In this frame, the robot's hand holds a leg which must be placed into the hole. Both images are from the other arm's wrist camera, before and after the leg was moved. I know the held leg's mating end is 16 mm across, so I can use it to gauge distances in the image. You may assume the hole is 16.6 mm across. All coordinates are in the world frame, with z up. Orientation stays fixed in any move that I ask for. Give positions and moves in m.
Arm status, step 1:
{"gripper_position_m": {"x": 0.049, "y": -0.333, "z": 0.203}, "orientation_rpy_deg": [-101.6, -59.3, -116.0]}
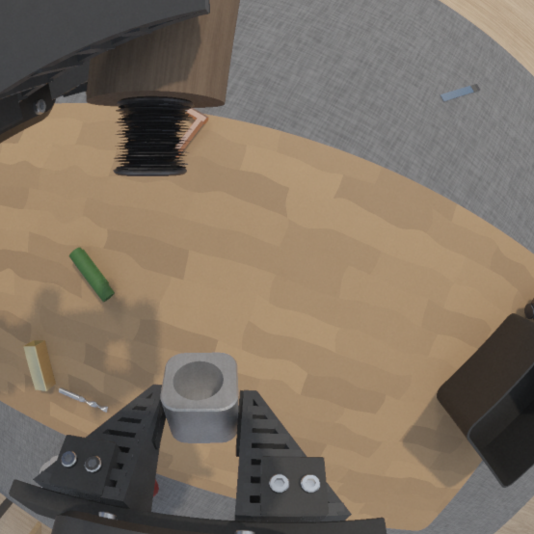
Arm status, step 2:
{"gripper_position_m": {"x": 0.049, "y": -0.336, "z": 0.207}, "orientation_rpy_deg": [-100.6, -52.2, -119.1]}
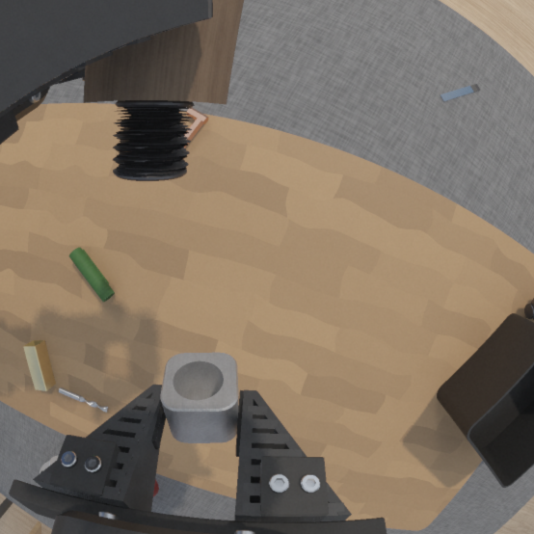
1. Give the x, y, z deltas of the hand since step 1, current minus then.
{"x": 0.000, "y": -0.003, "z": 0.004}
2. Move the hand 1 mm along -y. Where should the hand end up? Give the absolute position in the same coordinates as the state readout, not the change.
{"x": 0.049, "y": -0.337, "z": 0.207}
